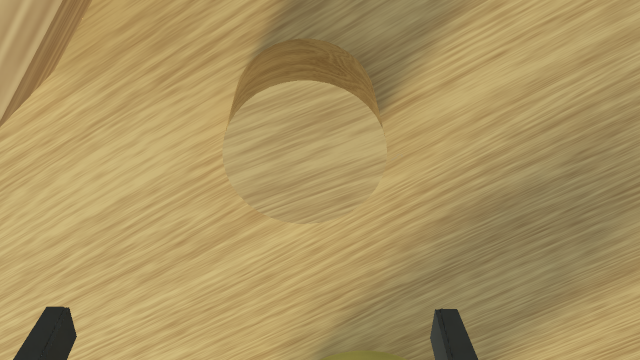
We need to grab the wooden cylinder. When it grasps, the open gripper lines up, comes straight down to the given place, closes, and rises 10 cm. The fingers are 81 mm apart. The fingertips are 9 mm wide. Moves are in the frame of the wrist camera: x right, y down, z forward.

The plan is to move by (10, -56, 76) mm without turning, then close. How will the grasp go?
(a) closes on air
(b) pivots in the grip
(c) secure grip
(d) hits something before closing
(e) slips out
c

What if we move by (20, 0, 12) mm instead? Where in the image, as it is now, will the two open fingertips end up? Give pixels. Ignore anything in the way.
(176, 309) and (504, 311)
